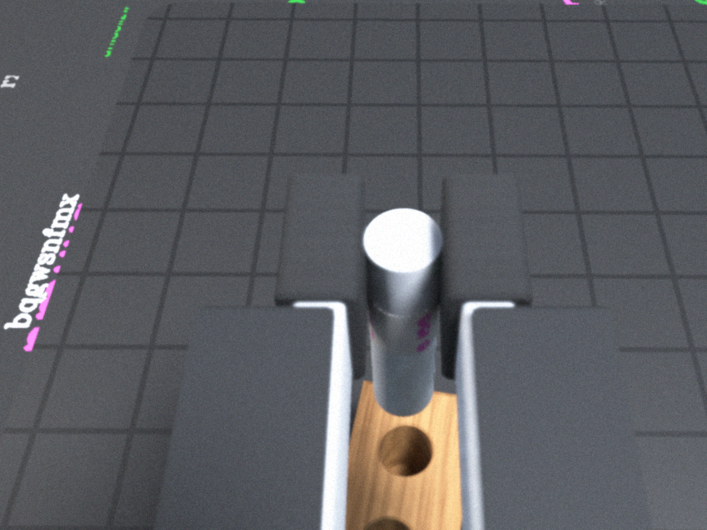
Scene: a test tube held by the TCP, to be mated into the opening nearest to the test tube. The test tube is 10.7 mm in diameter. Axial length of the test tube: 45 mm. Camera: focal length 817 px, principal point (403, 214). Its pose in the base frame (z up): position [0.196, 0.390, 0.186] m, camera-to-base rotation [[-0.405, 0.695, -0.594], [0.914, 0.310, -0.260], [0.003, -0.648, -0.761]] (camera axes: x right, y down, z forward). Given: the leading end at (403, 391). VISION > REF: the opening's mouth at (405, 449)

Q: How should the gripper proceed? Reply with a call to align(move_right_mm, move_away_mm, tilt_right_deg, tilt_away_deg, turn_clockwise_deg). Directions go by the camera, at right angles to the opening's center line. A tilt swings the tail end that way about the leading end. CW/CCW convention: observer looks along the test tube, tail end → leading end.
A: align(0.6, 3.2, 0, 1, 0)

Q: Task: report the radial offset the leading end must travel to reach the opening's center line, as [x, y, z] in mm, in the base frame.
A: [-3.2, -0.8, 0.0]

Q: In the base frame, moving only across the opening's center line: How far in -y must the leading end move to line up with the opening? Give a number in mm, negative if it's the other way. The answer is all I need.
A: 0.8
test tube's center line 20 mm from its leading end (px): (403, 334)
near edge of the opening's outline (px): (405, 475)
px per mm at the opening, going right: 4.7
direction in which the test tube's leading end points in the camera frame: [0.00, 0.63, 0.78]
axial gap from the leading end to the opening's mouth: 31.3 mm
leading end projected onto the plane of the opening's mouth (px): (403, 464)
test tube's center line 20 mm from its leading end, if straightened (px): (403, 331)
